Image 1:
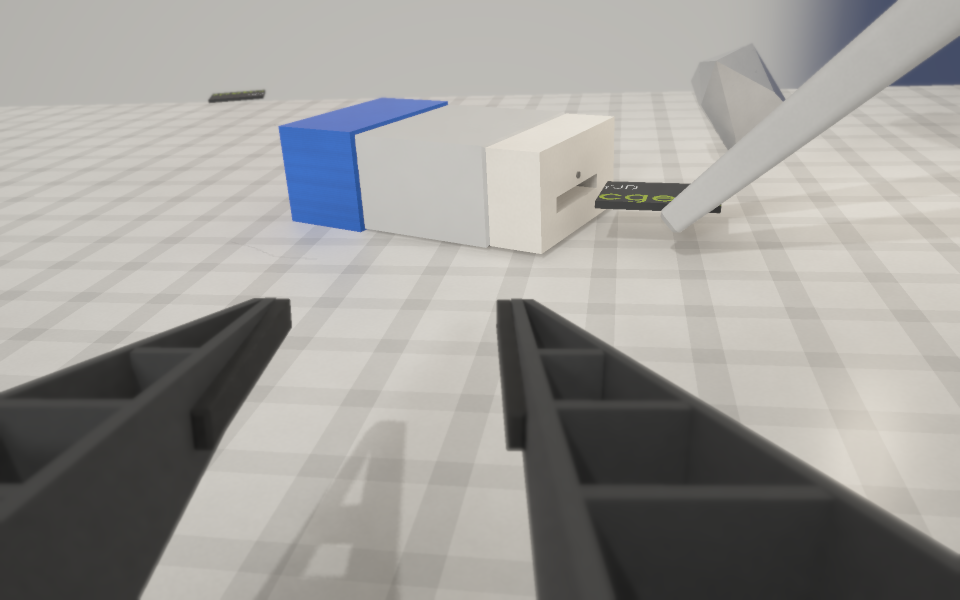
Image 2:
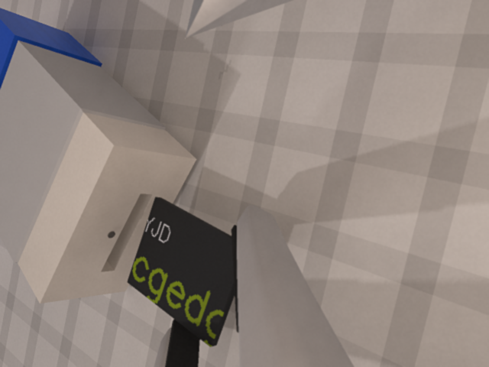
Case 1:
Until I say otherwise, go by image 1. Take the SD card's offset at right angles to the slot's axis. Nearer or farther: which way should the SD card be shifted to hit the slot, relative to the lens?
Nearer
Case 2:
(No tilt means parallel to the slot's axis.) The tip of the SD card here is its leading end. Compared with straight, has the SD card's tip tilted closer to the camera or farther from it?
Closer to the camera.
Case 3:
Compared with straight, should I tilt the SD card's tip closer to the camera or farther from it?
Farther from the camera.
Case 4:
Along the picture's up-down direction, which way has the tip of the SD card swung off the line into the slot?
Downward
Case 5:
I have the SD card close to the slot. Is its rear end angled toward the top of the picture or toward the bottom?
Top
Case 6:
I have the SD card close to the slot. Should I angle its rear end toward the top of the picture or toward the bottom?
Bottom
